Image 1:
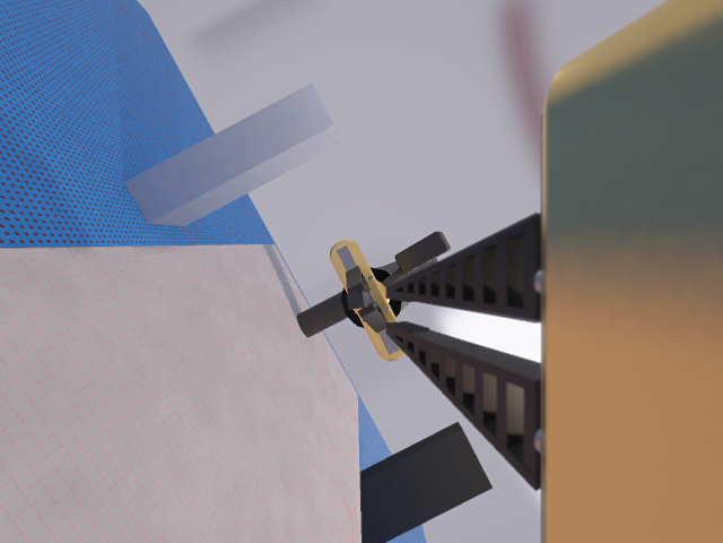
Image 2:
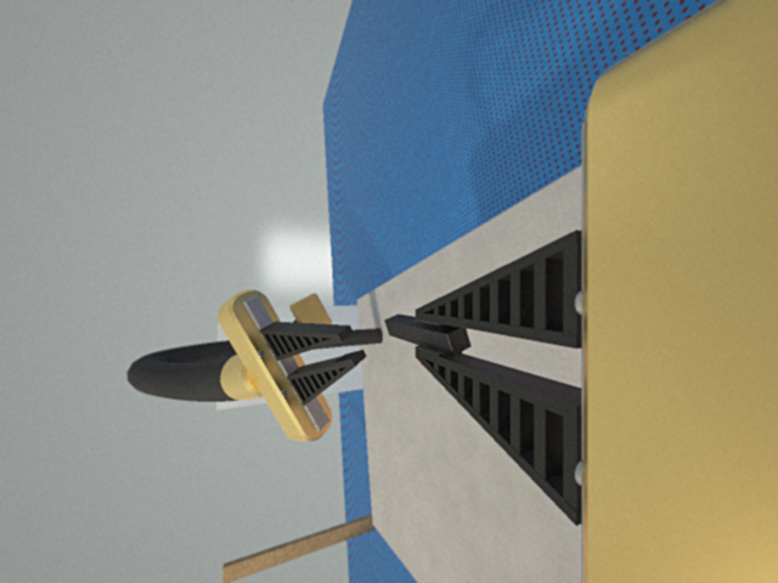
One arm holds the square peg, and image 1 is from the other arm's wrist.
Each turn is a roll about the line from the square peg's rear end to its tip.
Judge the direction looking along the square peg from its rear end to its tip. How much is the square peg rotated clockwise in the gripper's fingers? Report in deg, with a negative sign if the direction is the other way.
-20
